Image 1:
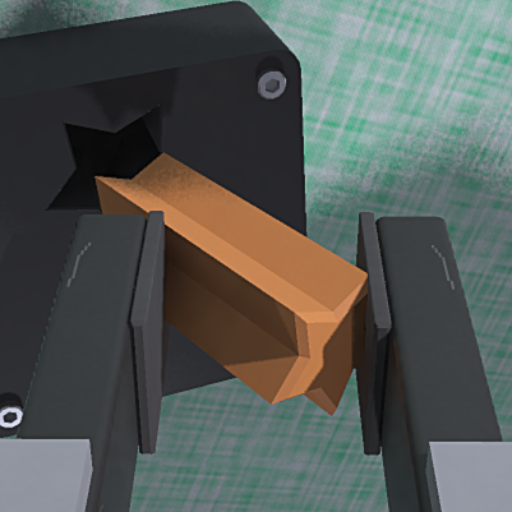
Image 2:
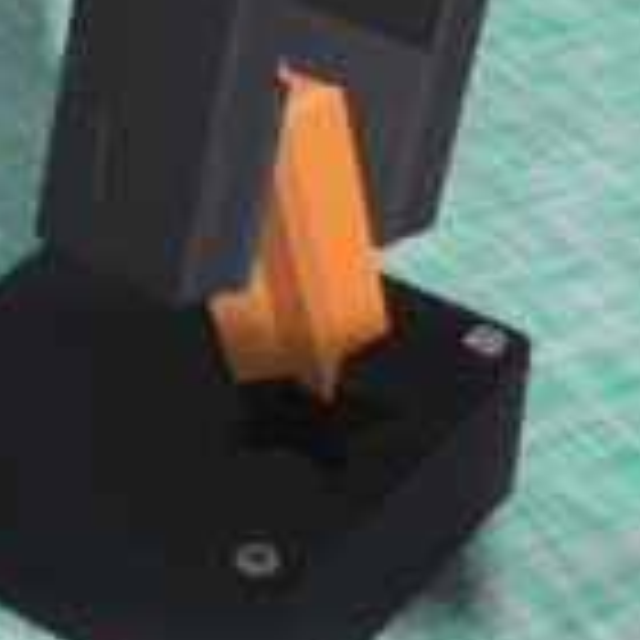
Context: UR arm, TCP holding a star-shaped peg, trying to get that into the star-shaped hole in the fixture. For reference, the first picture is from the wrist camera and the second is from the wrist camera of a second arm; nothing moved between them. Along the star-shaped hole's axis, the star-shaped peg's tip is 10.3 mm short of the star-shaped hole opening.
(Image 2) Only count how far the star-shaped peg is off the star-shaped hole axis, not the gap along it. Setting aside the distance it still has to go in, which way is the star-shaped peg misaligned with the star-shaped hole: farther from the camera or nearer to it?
Farther
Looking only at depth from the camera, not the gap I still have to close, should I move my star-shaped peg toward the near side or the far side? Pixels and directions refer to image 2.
Toward the near side.
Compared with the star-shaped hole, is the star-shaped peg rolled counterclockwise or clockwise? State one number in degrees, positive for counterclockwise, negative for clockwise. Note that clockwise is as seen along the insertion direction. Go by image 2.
-2.9
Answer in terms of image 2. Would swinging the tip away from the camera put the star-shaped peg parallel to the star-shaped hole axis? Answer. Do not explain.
no
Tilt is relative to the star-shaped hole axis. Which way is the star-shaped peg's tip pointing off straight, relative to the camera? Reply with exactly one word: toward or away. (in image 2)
away
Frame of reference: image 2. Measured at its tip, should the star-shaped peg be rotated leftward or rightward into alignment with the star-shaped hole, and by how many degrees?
Leftward, 9.6°
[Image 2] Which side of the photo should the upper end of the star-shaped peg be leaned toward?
The right.
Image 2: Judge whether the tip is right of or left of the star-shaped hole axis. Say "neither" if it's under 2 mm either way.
neither
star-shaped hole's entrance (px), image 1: (120, 172)
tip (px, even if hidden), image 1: (130, 210)
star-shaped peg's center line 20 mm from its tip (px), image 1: (207, 263)
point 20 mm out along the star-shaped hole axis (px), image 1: (147, 236)
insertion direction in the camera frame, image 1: [-0.31, -0.44, 0.84]
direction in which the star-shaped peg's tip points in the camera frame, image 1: [-0.63, -0.33, 0.71]
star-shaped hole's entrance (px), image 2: (306, 411)
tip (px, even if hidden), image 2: (304, 340)
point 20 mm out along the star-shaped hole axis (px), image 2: (313, 282)
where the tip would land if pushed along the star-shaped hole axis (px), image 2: (301, 405)
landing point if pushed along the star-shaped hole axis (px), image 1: (117, 178)
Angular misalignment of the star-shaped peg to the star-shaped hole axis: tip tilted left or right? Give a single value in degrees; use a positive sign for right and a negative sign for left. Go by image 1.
-20.3
